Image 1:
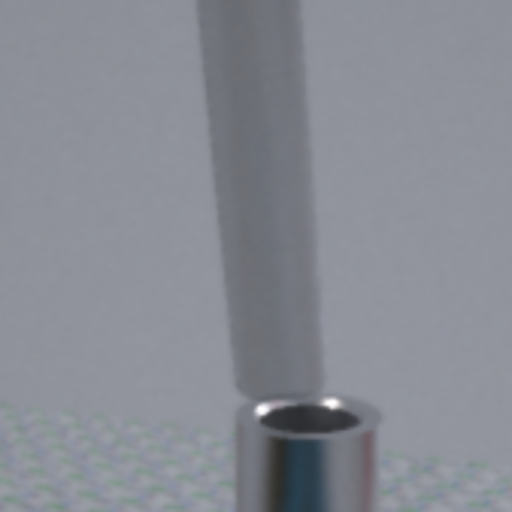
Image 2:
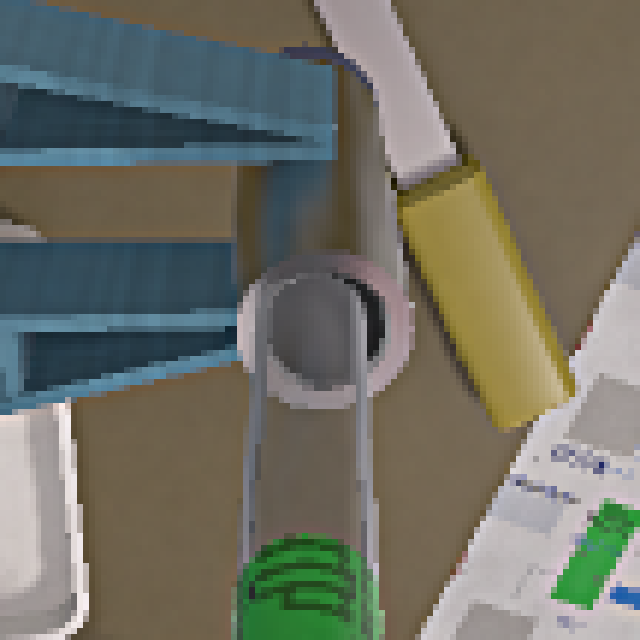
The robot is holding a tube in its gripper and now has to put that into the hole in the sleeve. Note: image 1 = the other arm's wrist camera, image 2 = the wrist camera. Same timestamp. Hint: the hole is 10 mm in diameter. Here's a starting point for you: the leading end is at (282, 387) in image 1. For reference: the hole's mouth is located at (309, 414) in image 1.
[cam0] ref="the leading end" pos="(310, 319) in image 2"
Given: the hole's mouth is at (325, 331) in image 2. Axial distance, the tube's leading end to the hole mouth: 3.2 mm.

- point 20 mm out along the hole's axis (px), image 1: (313, 214)
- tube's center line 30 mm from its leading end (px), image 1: (254, 70)
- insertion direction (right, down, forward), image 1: [-0.03, 0.94, 0.33]
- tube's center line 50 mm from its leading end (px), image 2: (306, 608)
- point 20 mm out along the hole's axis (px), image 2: (335, 448)
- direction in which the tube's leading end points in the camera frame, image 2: [-0.04, -0.37, 0.93]
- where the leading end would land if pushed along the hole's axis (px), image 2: (309, 302)
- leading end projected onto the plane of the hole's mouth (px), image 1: (281, 418)
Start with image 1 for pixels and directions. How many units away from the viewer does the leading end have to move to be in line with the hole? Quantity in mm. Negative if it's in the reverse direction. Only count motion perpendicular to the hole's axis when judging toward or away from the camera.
1.3
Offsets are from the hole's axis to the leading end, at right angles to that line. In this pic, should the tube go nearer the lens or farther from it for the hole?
Farther
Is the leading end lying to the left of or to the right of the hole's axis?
left
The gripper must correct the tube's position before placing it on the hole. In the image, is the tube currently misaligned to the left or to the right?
To the left
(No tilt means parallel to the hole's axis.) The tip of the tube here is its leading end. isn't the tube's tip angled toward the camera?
no
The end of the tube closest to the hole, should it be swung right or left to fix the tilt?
It should be swung left.
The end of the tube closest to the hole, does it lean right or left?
It leans right.
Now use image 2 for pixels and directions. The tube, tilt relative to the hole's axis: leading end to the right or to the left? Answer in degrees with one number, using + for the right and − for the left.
2
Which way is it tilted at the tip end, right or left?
right
